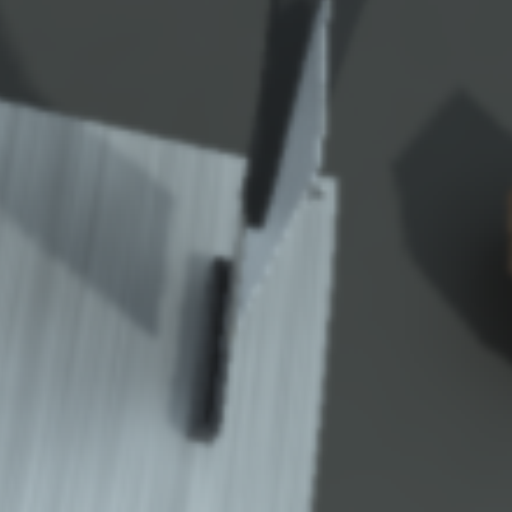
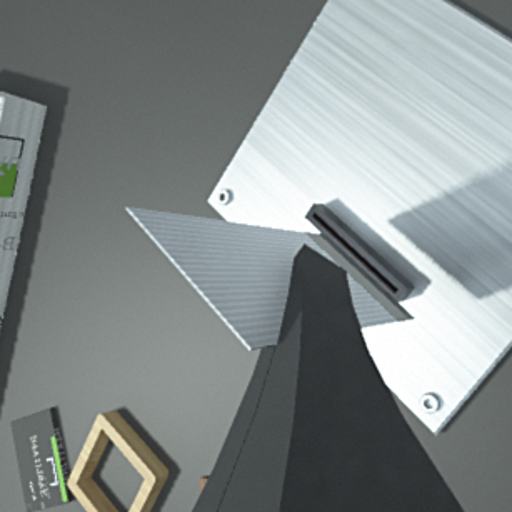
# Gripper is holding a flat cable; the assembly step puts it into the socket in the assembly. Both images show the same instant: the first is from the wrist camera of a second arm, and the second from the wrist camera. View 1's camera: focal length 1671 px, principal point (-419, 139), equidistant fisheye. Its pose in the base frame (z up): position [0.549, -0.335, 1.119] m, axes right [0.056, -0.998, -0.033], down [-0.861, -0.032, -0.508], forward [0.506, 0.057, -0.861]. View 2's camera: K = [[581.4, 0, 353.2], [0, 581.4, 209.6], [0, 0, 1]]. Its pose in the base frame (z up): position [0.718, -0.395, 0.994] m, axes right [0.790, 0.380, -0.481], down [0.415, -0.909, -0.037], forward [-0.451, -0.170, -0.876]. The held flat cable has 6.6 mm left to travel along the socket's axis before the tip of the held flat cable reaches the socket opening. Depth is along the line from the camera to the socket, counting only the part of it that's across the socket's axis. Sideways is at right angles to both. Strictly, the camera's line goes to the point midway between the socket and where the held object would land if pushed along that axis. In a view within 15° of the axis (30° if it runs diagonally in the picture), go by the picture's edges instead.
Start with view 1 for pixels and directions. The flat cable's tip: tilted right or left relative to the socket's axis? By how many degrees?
Right, 4.4°
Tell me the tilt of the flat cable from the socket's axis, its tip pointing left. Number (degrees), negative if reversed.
-4.4
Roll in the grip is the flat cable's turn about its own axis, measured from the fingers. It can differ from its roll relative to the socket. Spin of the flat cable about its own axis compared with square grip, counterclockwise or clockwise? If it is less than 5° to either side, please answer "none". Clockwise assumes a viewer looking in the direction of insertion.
none
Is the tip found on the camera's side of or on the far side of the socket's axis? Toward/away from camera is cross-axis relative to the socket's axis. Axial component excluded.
Far side
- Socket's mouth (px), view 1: (218, 342)
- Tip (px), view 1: (231, 276)
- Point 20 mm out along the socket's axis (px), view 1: (256, 291)
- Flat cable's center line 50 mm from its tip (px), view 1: (307, 115)
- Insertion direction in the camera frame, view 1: [0.03, 0.51, 0.86]
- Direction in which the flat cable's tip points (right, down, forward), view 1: [0.11, 0.52, 0.84]
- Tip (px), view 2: (368, 275)
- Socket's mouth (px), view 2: (352, 251)
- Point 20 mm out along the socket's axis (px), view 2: (306, 253)
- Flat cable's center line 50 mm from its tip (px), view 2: (228, 273)
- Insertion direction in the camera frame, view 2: [0.48, 0.04, 0.88]
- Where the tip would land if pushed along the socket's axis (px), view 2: (381, 273)
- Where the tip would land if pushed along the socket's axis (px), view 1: (220, 293)
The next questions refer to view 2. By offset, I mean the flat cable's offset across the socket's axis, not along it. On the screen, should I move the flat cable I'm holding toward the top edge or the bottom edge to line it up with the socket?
top
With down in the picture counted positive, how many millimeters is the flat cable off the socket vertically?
6 mm
